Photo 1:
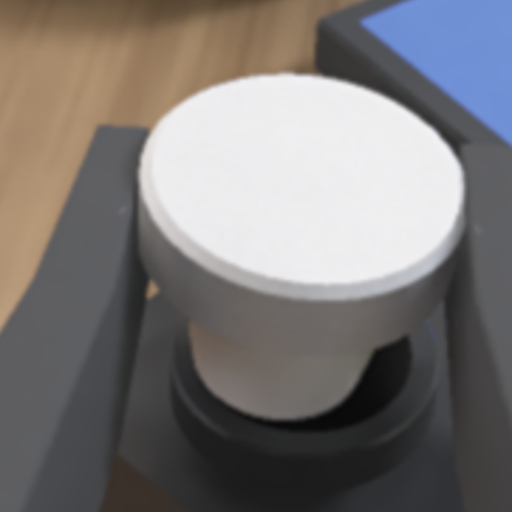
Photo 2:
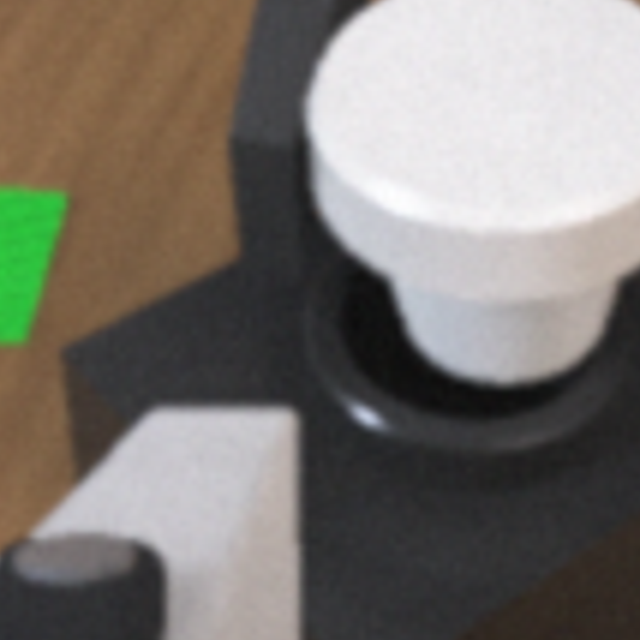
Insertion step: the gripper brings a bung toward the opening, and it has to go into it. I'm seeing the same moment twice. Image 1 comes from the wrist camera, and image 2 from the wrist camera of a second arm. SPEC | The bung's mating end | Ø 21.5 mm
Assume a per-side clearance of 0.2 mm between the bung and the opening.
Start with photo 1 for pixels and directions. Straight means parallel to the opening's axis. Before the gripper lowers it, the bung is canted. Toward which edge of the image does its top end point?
Right
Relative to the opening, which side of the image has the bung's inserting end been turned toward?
Left
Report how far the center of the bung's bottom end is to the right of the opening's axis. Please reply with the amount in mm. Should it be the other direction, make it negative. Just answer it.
-2.8
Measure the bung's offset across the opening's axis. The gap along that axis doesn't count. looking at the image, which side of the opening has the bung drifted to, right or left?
left
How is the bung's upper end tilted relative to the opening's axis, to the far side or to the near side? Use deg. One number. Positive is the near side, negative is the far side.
-0.3
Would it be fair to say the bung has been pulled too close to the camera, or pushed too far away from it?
pulled
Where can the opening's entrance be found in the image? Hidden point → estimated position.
(304,350)
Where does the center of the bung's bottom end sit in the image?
(277,354)
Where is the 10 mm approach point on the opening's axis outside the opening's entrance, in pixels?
(309,280)
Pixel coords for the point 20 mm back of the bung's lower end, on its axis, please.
(301,208)
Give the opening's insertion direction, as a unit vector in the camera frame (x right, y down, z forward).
[-0.03, 0.71, 0.70]
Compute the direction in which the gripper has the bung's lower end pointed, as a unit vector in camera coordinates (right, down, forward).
[-0.11, 0.71, 0.69]
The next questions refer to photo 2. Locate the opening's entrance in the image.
(469,320)
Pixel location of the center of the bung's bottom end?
(505,306)
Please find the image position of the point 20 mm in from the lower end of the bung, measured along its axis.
(505,127)
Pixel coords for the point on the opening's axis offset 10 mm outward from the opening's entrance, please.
(477,236)
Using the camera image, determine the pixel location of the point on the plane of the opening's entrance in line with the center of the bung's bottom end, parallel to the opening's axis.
(504,313)
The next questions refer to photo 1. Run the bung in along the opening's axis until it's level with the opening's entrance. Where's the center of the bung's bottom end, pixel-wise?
(276,359)
